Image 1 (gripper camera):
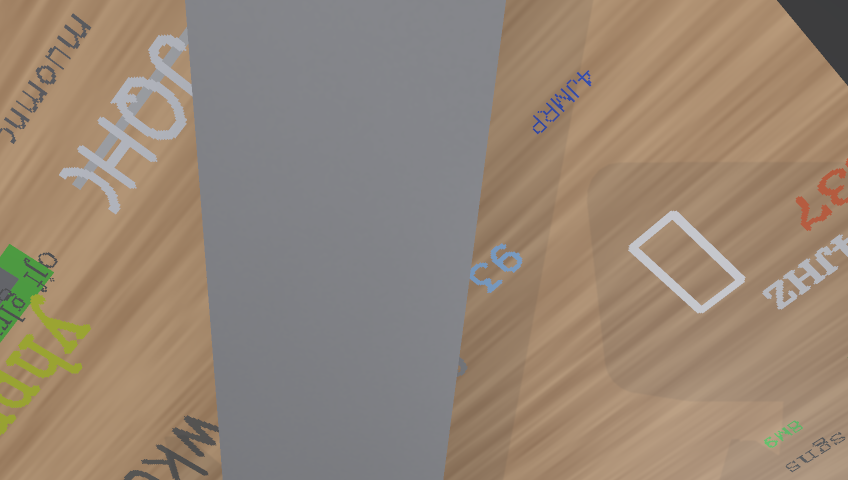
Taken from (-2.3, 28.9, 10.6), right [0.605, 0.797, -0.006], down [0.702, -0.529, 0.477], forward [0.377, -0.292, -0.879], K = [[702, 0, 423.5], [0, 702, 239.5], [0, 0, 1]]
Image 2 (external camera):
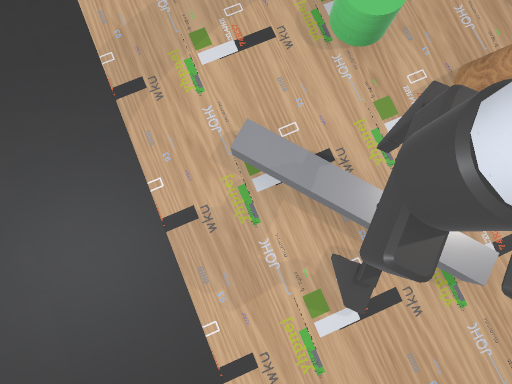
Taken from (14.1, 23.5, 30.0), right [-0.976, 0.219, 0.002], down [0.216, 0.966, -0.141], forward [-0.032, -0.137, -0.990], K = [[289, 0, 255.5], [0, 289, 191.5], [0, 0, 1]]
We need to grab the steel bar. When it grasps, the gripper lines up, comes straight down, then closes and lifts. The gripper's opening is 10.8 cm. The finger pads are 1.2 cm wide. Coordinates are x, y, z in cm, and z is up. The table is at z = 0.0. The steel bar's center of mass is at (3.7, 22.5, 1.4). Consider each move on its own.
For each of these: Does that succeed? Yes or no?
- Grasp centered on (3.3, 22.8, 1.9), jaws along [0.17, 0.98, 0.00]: No
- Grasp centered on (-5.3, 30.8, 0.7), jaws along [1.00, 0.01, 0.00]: No
